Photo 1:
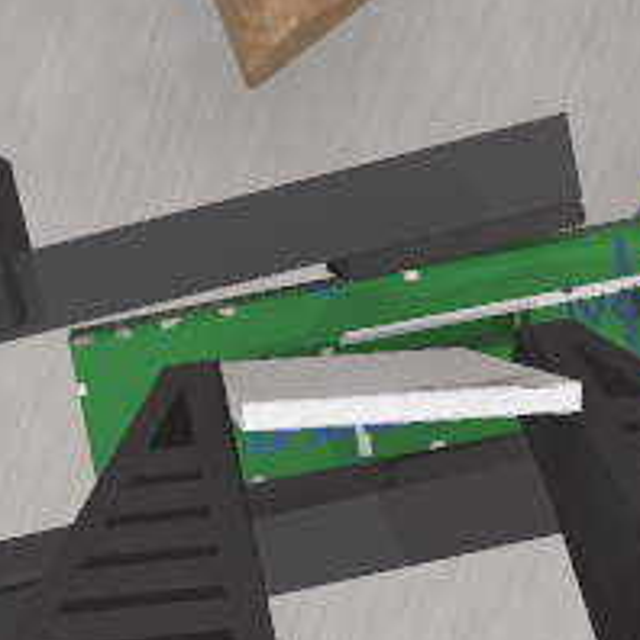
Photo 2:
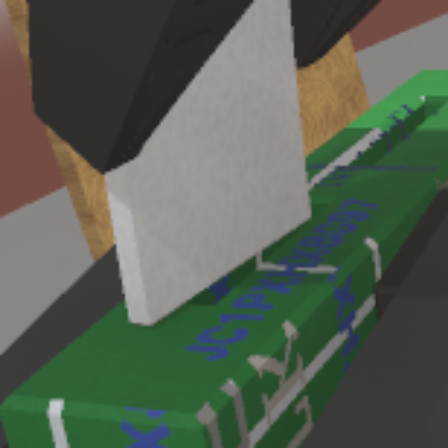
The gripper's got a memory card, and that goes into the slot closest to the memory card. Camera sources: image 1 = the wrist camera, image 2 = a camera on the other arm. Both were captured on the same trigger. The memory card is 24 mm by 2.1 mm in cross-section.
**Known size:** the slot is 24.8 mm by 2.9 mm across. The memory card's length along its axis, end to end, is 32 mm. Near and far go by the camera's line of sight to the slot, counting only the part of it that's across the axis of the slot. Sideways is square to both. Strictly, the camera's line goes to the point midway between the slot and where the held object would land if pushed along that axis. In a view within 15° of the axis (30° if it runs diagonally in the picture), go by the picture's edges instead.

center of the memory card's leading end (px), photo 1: (332, 366)
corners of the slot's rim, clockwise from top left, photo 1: (268, 360), (531, 309), (535, 339), (273, 390)
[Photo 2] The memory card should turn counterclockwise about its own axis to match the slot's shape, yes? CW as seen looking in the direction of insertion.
yes
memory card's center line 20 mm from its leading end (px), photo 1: (377, 389)
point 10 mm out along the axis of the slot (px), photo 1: (427, 359)
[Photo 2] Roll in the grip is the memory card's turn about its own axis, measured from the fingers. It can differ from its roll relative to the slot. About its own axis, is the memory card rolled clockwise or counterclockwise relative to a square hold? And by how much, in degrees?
3° clockwise
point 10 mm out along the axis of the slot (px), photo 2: (245, 131)
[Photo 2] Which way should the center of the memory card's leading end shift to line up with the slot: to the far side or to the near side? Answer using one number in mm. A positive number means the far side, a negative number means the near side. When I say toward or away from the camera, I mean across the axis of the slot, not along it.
6
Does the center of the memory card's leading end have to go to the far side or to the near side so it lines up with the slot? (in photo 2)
far side
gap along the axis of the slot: 1 mm
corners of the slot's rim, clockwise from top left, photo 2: (178, 300), (302, 195), (330, 196), (210, 302)
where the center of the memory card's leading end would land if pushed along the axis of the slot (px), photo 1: (331, 365)
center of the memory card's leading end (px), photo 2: (227, 267)
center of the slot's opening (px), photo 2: (260, 244)
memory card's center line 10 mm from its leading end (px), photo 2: (210, 149)
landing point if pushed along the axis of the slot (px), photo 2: (228, 273)
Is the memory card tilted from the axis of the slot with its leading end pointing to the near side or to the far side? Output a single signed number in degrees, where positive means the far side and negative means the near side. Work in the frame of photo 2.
0
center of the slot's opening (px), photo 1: (401, 350)
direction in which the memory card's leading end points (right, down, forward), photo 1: [0.03, -0.17, 0.98]
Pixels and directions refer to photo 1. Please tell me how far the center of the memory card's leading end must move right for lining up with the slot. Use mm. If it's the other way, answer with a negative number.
6
